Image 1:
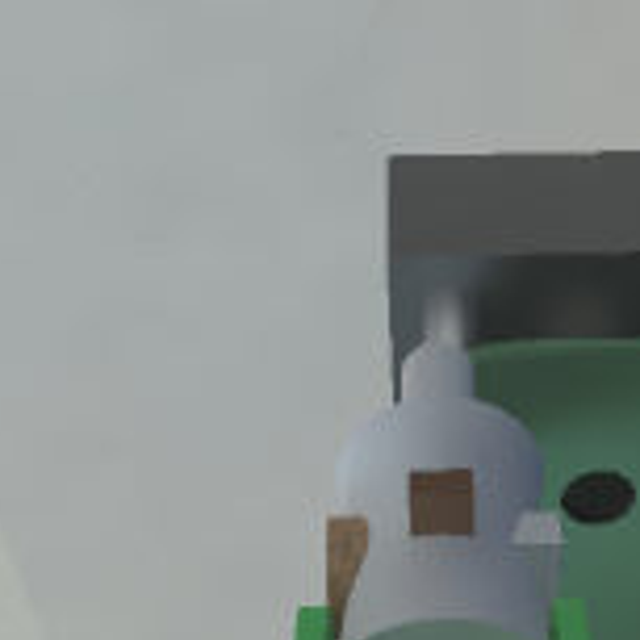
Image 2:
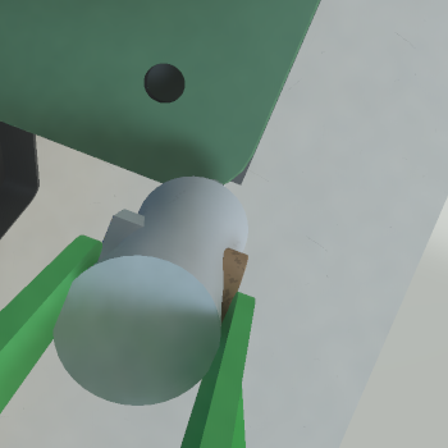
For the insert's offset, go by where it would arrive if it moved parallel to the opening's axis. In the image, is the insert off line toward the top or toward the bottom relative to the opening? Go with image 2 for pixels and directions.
Toward the bottom
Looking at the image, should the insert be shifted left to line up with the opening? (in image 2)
Yes
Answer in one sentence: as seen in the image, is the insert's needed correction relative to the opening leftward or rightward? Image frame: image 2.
Its needed correction is leftward.
